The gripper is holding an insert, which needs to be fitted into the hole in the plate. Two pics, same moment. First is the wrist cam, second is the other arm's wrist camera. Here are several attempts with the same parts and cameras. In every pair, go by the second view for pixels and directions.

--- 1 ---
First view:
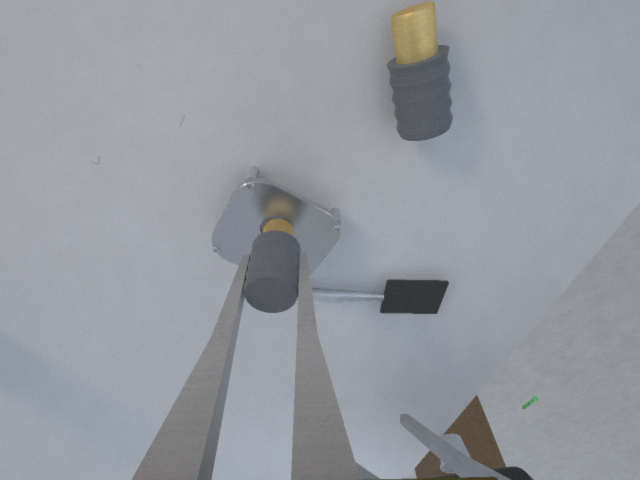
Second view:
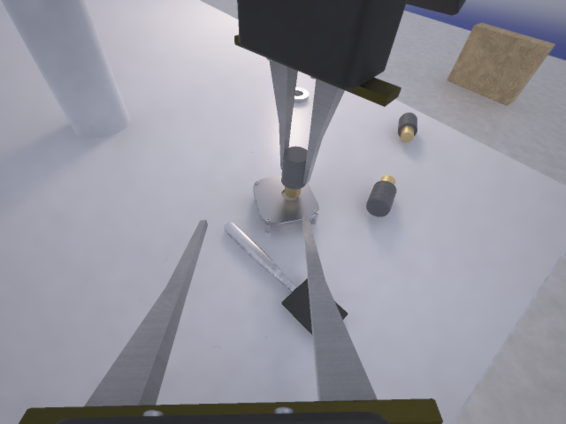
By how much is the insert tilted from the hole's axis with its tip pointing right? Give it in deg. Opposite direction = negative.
0

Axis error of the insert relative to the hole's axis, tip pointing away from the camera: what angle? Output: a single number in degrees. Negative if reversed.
0
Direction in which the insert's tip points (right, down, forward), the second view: [-0.06, 0.65, 0.76]

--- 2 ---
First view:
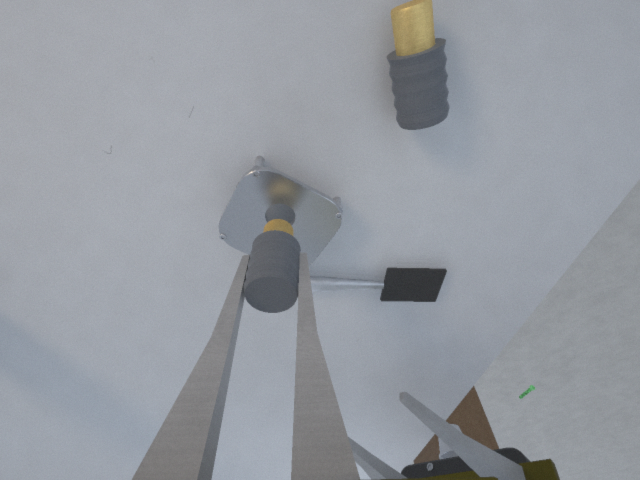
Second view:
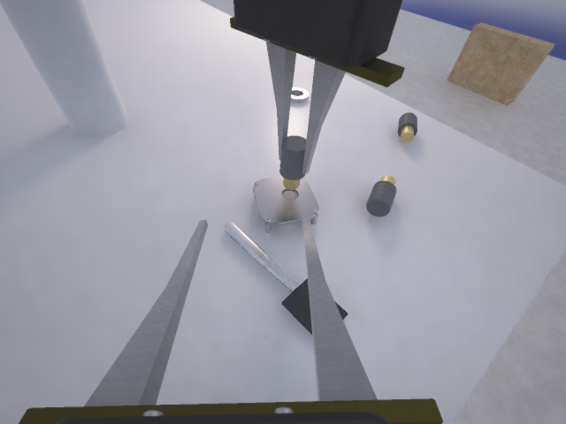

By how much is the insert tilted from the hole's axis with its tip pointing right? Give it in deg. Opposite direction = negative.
0

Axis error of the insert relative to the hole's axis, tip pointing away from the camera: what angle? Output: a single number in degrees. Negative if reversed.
0
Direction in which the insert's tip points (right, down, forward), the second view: [-0.06, 0.65, 0.76]

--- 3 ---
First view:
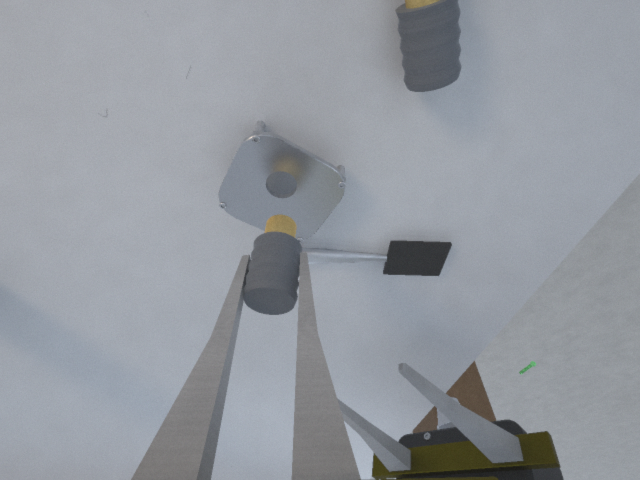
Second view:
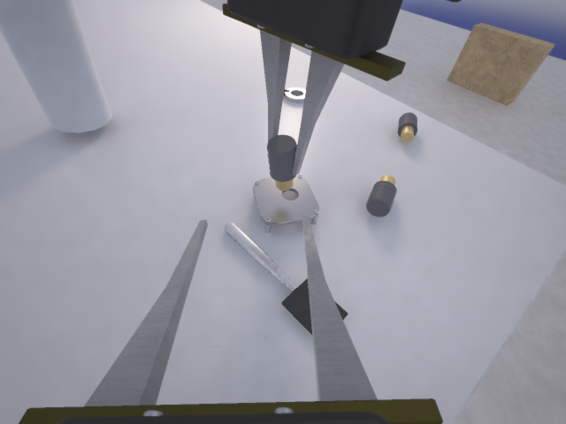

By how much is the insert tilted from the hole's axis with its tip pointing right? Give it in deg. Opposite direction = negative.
6

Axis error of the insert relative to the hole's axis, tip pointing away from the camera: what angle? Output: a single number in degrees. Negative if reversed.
4
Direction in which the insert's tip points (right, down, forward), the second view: [0.05, 0.61, 0.79]

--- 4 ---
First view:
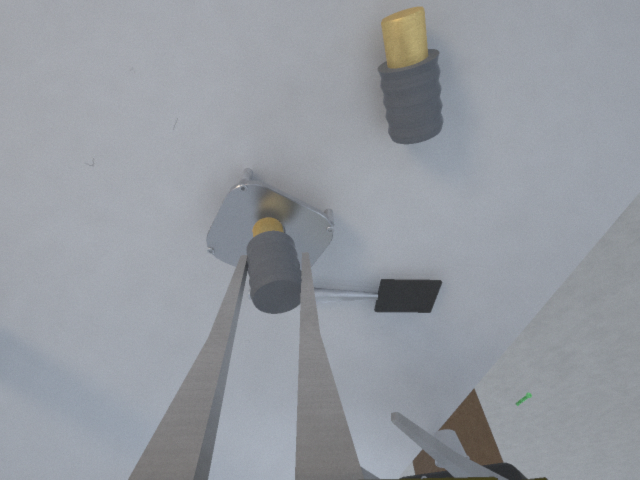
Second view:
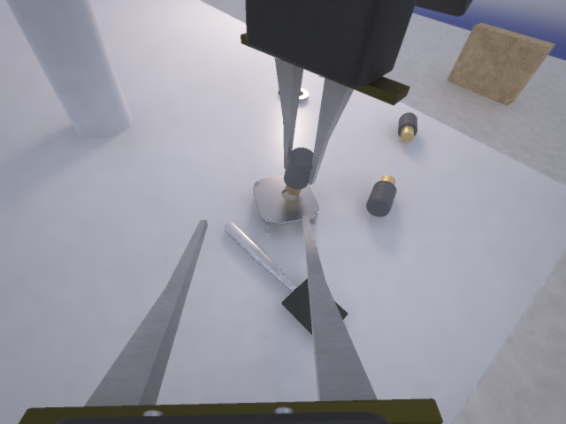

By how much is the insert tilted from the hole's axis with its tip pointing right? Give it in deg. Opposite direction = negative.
-6

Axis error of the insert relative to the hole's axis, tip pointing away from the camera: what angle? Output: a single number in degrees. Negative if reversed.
10
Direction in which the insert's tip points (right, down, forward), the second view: [-0.15, 0.50, 0.85]
